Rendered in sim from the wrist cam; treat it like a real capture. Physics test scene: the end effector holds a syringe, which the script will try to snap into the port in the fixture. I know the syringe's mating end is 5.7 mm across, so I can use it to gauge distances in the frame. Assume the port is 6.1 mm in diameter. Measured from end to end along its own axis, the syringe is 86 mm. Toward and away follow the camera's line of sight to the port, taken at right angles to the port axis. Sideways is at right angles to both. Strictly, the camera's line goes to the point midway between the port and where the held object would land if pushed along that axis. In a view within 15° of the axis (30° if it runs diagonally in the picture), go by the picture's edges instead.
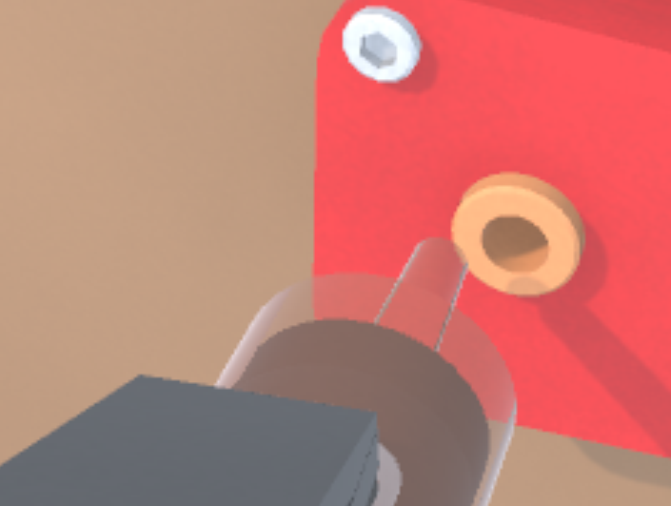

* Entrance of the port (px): (515, 244)
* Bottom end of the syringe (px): (441, 260)
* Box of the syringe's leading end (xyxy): [414, 237, 467, 283]
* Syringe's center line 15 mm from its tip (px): (397, 354)
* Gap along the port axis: 6.4 mm
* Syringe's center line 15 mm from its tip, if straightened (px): (395, 359)
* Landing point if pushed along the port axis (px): (458, 222)
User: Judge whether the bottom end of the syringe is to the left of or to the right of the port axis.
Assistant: Left
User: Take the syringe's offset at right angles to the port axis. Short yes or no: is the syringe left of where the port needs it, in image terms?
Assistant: Yes
